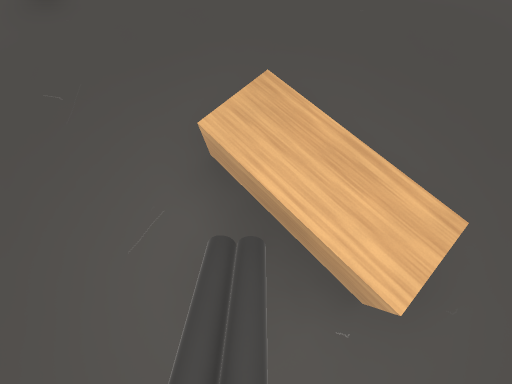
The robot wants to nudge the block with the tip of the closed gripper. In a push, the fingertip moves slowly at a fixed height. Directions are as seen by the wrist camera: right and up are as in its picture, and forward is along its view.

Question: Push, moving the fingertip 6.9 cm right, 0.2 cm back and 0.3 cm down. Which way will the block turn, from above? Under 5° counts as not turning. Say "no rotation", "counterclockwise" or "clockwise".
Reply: counterclockwise

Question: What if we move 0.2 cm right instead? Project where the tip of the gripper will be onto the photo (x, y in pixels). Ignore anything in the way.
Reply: (241, 254)

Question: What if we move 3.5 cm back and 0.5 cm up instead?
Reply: (227, 269)

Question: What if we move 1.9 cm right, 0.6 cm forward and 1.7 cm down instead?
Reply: (277, 284)

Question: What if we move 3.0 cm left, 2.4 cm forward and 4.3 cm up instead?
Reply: (188, 166)

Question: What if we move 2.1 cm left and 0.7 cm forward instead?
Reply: (196, 250)

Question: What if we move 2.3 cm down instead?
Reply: (237, 303)

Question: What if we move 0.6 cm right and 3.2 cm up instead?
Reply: (250, 184)
